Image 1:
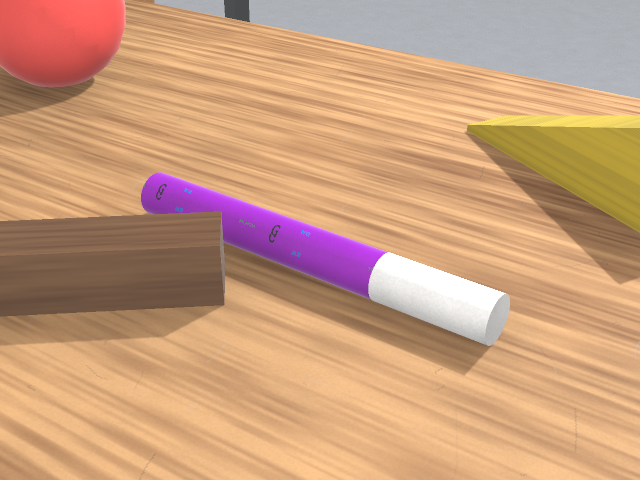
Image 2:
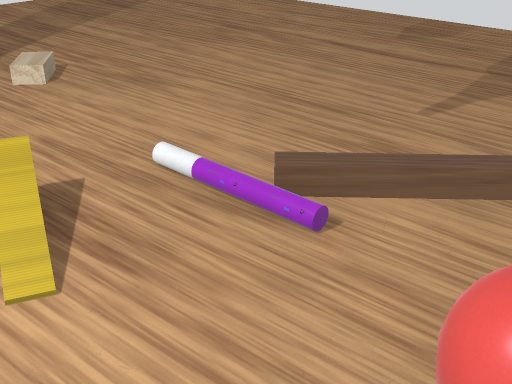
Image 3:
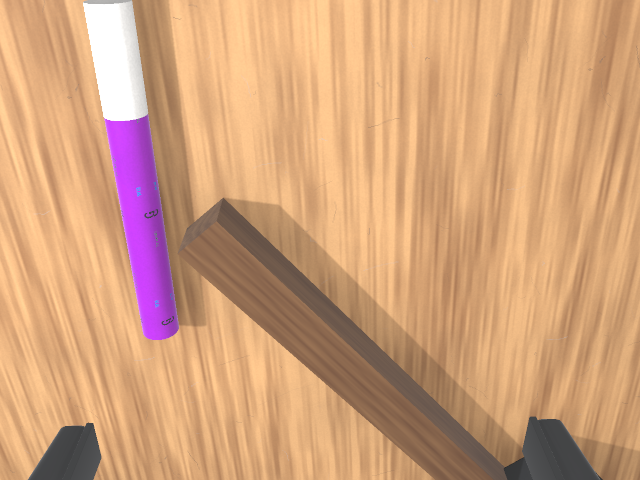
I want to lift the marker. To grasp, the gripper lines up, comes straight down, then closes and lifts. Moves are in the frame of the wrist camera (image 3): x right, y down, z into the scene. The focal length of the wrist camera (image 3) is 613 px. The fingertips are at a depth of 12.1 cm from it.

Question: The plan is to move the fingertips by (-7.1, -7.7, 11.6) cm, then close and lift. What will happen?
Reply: It's held firmly, and lifts cleanly.

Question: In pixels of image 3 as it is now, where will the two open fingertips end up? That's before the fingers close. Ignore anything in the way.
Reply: (22, 141) and (240, 139)
